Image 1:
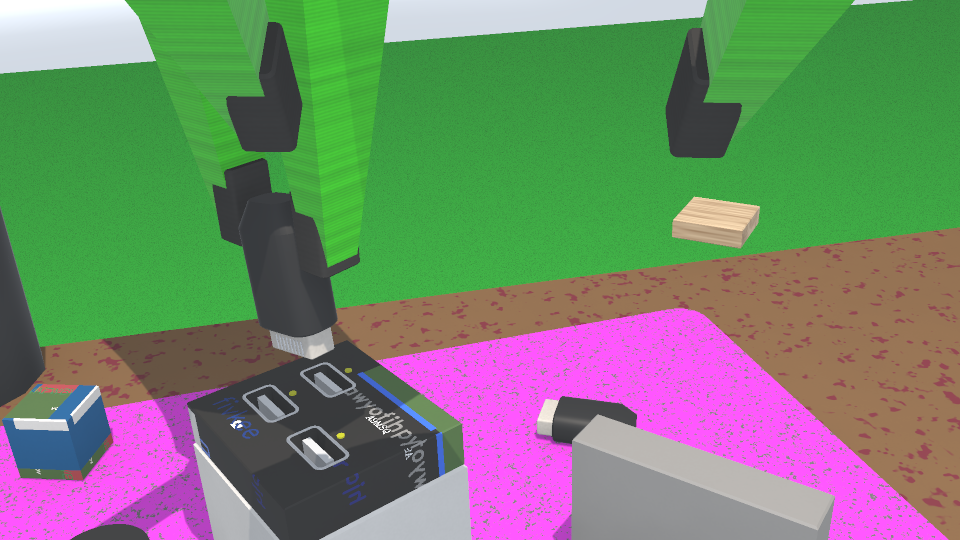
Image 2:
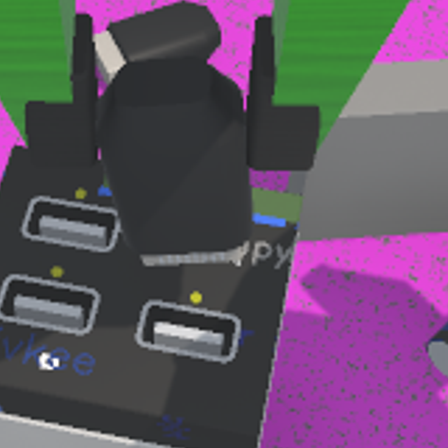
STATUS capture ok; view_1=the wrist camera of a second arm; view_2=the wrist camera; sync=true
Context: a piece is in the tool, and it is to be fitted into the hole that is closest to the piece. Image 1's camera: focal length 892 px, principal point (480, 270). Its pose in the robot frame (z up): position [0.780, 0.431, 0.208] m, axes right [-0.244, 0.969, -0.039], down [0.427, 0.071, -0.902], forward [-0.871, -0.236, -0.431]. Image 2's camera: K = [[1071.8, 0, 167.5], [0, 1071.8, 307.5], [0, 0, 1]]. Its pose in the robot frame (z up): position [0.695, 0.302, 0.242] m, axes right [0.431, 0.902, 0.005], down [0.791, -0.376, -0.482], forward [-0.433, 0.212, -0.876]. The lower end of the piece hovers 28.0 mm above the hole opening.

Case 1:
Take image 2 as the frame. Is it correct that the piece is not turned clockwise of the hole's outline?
Yes

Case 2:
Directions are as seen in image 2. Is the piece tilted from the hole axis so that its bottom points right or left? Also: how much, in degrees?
Right, 7.5°

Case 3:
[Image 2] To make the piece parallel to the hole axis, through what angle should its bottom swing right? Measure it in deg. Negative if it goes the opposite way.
-7.5

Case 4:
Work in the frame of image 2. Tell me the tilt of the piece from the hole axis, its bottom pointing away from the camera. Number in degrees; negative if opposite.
-1.5

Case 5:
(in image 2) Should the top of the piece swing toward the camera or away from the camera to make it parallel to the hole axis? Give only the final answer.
Toward

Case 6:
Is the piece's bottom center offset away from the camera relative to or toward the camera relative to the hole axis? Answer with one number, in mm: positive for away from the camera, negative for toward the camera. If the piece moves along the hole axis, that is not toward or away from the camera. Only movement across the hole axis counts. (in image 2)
0

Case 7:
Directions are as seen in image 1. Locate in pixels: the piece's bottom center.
(303, 348)

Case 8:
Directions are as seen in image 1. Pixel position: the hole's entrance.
(317, 447)

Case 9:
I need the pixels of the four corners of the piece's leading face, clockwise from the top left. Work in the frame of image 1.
(271, 347), (295, 336), (336, 348), (312, 360)

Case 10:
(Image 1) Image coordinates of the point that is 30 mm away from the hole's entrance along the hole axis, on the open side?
(302, 340)

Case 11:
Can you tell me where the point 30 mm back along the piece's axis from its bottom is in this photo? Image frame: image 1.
(278, 224)

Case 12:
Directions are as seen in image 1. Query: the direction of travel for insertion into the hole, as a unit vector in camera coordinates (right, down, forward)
[0.04, 0.90, 0.43]

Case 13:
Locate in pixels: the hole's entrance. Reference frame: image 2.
(188, 331)

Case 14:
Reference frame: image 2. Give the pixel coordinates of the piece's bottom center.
(192, 244)

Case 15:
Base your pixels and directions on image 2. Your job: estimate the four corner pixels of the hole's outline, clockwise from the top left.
(149, 303), (237, 320), (229, 358), (139, 341)

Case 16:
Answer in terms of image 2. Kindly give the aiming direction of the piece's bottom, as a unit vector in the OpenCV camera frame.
[0.12, 0.51, 0.85]

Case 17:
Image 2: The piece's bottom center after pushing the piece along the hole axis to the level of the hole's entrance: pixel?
(188, 330)

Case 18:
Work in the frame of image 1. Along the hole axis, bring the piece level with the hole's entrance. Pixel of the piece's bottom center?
(317, 447)
